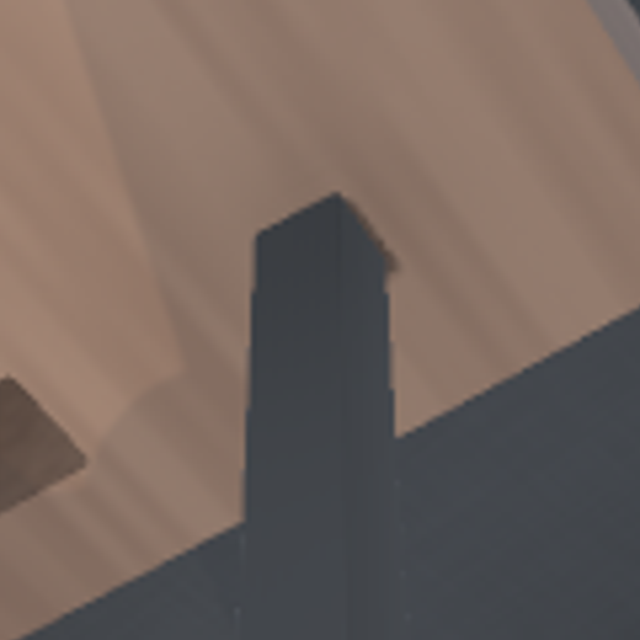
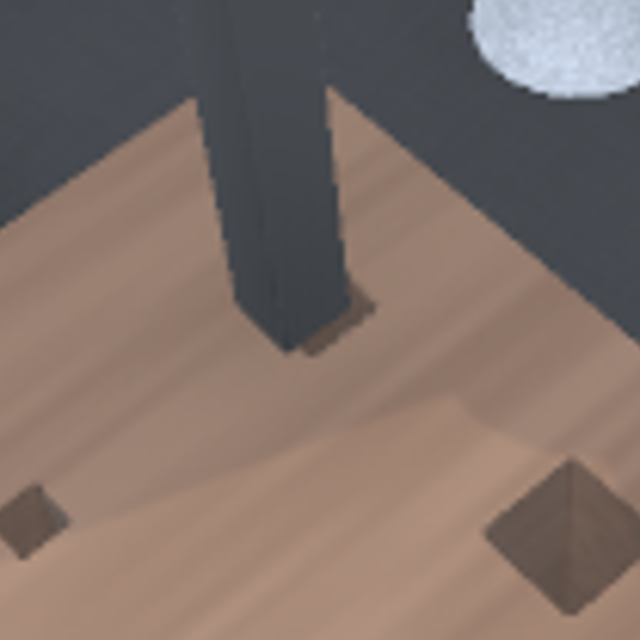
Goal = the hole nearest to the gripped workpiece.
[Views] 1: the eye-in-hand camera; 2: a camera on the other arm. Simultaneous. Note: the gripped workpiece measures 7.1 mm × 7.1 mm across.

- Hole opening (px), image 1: [331, 260]
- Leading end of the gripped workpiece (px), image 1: [320, 246]
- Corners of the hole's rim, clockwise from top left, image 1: [260, 249], [347, 199], [401, 271], [316, 319]
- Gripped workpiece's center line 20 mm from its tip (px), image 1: [321, 412]
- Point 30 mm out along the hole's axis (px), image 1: [360, 527]
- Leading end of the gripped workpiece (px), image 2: [293, 307]
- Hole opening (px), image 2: [316, 303]
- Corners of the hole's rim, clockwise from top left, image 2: [254, 302], [321, 253], [378, 304], [311, 355]
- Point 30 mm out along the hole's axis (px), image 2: [288, 65]
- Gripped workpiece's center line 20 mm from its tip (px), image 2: [271, 166]
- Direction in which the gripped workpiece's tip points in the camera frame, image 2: [-0.01, 0.46, 0.89]
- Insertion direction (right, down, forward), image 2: [-0.01, 0.50, 0.86]
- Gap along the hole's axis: 1.2 mm
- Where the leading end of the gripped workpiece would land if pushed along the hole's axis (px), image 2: [294, 315]
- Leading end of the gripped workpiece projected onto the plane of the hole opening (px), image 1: [319, 237]
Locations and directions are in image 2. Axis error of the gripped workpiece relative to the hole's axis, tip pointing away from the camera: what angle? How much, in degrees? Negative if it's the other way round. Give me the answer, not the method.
3
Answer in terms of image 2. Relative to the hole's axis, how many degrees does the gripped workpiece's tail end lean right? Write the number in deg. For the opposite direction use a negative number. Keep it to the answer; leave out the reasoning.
-1
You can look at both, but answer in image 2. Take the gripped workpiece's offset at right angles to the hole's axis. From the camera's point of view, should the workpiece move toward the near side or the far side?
Toward the far side.
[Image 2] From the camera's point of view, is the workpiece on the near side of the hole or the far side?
The near side.
